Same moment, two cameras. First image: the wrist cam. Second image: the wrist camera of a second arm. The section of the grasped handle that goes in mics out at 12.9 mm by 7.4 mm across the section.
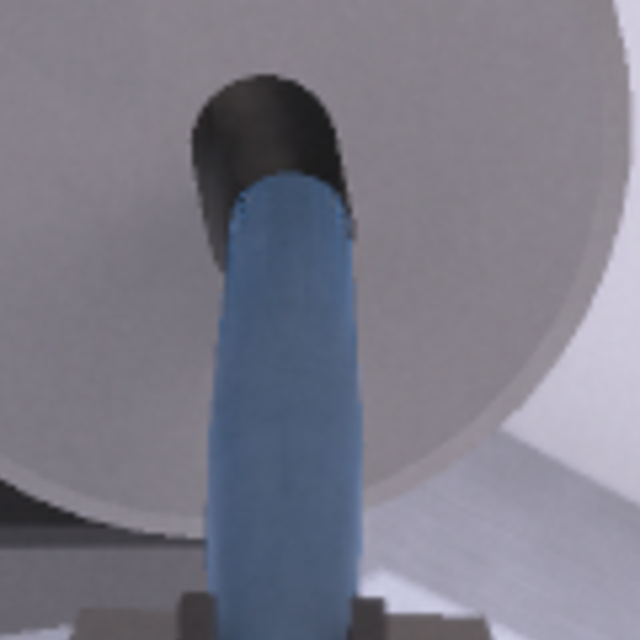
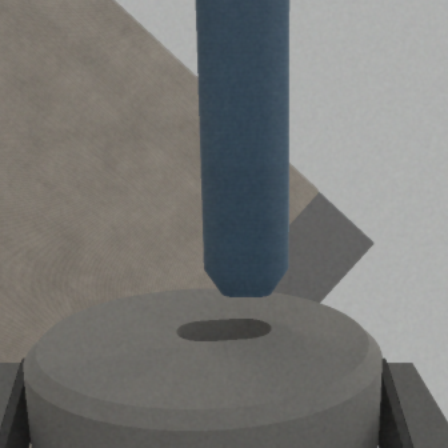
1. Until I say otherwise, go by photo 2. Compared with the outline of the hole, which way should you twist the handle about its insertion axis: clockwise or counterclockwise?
Twist it counterclockwise.
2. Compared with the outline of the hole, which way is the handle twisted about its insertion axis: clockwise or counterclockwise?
It's twisted clockwise.
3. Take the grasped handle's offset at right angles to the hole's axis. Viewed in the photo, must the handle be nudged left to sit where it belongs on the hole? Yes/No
Yes
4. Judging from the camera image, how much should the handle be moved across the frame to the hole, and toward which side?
3.6 mm toward the left
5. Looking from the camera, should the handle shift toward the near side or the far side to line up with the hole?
Near side
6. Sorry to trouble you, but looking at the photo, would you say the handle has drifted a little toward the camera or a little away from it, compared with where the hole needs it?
away
